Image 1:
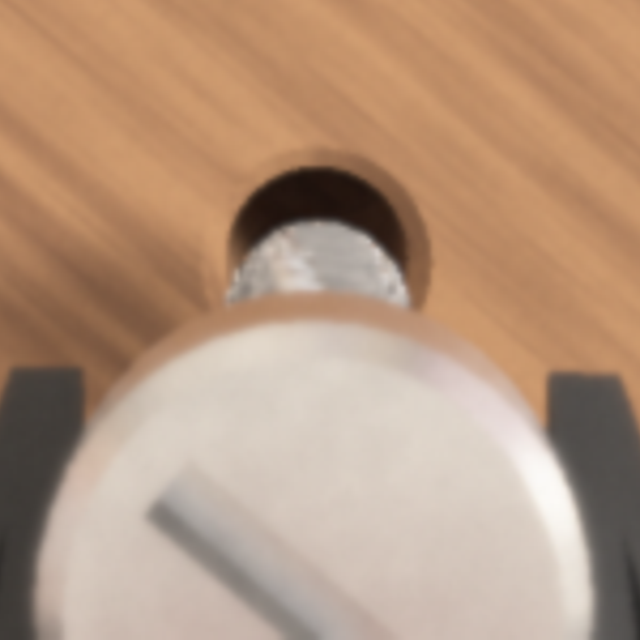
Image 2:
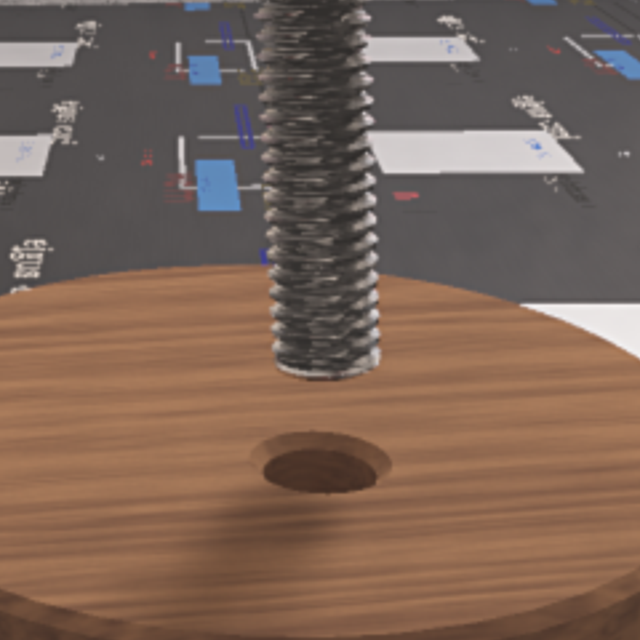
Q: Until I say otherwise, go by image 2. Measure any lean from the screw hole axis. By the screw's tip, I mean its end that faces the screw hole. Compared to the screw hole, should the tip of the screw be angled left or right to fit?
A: Left.

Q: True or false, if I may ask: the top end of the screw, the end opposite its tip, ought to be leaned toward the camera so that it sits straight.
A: True

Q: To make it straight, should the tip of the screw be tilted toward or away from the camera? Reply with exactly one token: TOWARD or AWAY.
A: AWAY
